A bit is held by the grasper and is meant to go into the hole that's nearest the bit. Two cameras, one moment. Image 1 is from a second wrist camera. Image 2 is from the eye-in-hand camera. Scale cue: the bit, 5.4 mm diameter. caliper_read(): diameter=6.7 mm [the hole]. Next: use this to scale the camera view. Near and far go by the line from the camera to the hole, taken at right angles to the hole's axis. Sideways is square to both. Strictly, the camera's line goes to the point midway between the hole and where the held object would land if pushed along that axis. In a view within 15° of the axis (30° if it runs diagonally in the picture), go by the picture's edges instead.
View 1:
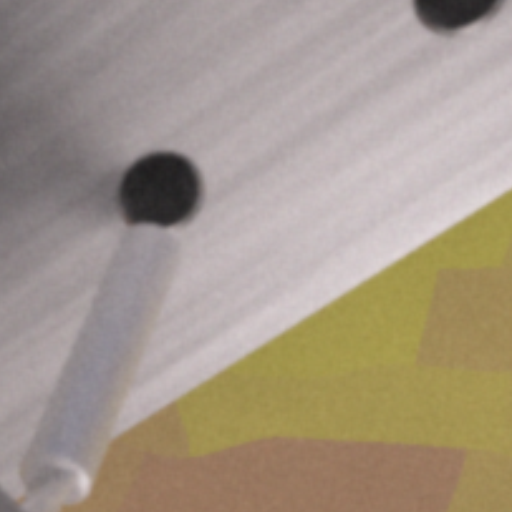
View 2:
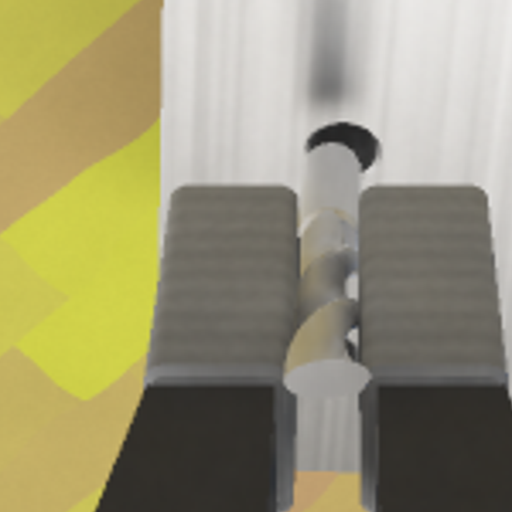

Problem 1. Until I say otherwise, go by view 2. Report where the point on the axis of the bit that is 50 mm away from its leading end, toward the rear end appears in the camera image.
(328, 326)

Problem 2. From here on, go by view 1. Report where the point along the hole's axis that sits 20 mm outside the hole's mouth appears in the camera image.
(198, 292)

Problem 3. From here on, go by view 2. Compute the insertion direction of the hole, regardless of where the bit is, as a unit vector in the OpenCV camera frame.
[0.00, -0.50, 0.87]

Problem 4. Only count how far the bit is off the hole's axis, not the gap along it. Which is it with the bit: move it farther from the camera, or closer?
Move it farther from the camera, 2.5 mm.

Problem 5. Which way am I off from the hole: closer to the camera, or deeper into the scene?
Closer to the camera.

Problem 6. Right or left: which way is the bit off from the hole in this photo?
It's off to the left.

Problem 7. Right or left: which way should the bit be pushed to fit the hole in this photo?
It should be pushed to the right.

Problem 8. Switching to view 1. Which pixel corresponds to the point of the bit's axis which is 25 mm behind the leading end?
(62, 460)

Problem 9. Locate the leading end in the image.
(151, 246)

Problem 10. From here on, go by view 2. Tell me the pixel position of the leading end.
(331, 169)

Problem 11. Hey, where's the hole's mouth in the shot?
(342, 153)

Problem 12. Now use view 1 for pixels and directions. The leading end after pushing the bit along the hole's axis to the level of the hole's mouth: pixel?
(143, 221)

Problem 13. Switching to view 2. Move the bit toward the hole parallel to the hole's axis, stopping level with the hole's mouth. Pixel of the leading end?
(332, 133)

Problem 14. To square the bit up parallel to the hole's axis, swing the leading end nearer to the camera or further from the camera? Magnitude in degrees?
nearer, 28°

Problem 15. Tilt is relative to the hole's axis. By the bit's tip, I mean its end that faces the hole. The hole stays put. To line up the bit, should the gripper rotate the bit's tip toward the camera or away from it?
Rotate the tip 28° toward the camera.

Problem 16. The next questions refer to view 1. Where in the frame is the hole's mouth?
(160, 194)

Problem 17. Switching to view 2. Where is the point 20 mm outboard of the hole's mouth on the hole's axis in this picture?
(342, 299)
